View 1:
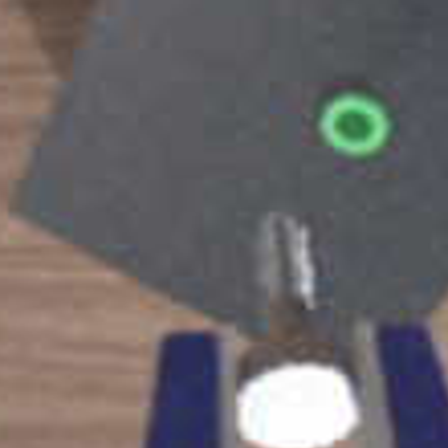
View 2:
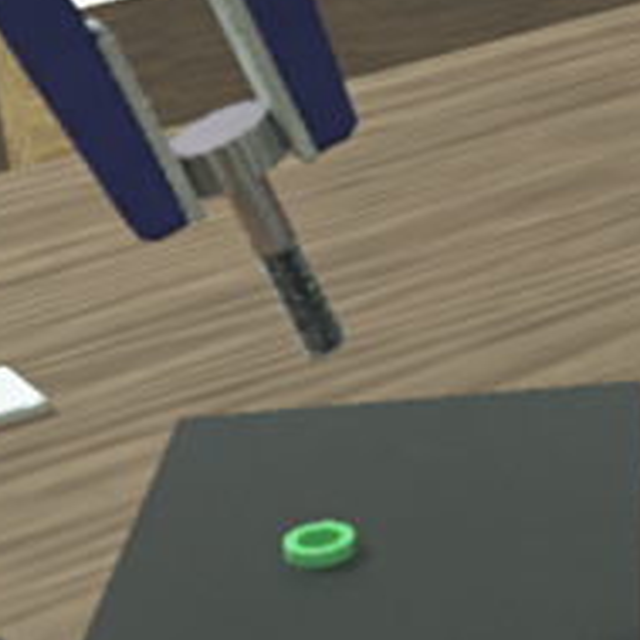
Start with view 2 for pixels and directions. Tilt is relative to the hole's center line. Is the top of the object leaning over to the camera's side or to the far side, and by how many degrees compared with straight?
To the camera's side, 2 degrees.
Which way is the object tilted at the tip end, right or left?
Right
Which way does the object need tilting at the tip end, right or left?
Left
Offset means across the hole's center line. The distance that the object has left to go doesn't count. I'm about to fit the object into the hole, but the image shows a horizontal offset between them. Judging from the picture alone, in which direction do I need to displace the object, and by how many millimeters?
Left, 5 mm.
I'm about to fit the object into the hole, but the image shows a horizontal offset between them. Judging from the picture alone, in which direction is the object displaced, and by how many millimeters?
Right, 5 mm.
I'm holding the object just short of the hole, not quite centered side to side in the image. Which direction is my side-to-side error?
Rightward.
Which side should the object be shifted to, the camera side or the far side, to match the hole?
The camera side, 2 mm.
